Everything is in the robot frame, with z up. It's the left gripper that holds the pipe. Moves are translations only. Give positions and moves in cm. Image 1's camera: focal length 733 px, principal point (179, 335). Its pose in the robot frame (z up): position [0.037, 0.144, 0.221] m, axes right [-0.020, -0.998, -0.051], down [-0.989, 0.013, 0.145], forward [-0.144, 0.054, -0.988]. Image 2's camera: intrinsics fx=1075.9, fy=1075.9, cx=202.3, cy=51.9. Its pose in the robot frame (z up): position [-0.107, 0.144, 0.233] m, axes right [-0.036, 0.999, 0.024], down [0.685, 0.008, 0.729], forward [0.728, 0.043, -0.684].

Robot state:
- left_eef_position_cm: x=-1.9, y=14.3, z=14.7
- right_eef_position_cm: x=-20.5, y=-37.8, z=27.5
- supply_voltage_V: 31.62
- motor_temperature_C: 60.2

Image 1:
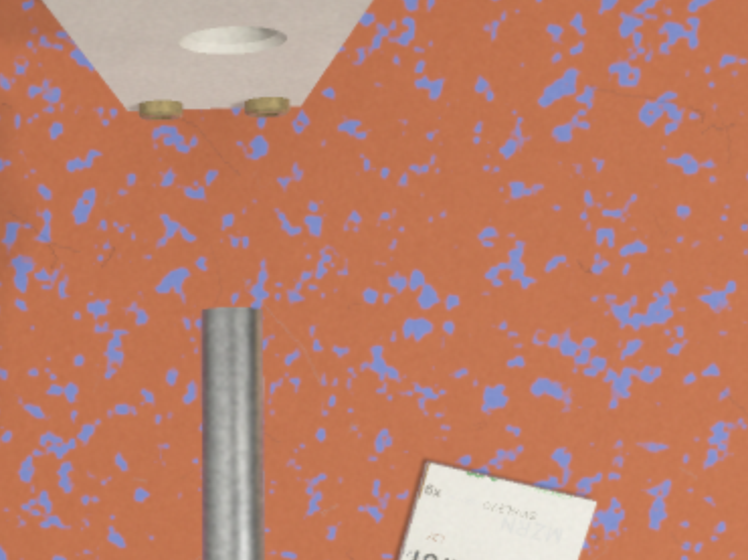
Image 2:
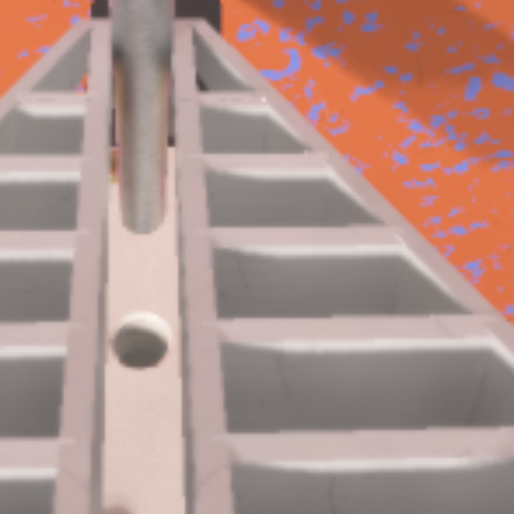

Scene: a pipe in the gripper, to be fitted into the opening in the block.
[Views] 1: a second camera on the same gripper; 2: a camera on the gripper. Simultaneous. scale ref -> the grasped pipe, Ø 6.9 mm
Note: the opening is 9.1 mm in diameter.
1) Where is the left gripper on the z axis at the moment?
14.7 cm
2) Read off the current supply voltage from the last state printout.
31.62 V
